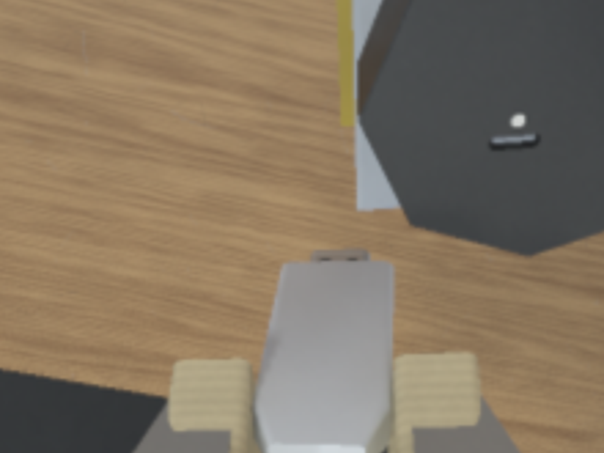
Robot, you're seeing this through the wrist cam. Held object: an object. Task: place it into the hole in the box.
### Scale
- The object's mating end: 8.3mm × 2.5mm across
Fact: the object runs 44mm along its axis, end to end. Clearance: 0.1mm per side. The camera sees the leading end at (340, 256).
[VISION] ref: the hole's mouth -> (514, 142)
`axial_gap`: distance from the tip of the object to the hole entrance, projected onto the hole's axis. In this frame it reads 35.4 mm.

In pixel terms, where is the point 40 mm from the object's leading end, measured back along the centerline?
(319, 435)
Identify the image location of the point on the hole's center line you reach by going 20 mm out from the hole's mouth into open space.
(527, 227)
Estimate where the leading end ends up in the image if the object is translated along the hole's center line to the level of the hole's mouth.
(340, 97)
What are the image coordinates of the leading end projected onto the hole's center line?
(538, 301)
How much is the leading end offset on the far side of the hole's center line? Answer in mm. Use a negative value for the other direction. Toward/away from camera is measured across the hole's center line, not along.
-14
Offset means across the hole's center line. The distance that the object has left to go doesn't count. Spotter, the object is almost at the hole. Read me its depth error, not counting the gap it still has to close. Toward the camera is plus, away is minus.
+14 mm
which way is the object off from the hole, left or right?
left
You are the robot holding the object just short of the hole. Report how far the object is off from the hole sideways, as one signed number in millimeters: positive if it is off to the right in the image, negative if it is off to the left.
-27 mm
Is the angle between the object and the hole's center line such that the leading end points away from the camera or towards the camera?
away
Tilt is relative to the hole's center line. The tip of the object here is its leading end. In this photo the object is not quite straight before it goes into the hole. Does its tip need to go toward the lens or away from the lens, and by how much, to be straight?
Toward the lens, 17.3°
